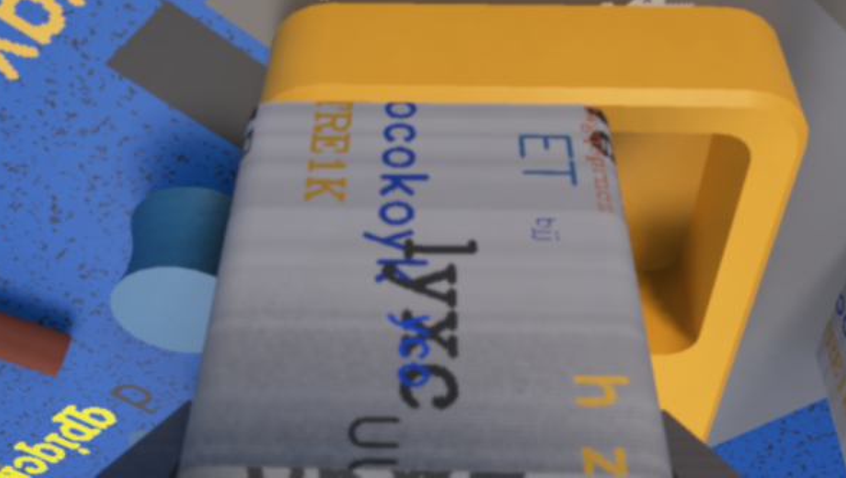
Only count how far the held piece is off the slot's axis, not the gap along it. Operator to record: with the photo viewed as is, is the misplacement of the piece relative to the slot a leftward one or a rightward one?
Leftward
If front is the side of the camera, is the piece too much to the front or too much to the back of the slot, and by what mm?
Too much to the front, 7.6 mm.
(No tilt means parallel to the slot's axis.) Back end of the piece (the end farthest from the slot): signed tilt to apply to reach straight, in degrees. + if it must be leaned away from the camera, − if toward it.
2°
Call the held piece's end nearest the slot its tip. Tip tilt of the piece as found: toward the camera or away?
As found, the tip is tilted 2° away from the camera.
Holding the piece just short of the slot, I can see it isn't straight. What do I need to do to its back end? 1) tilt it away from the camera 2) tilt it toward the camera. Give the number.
1
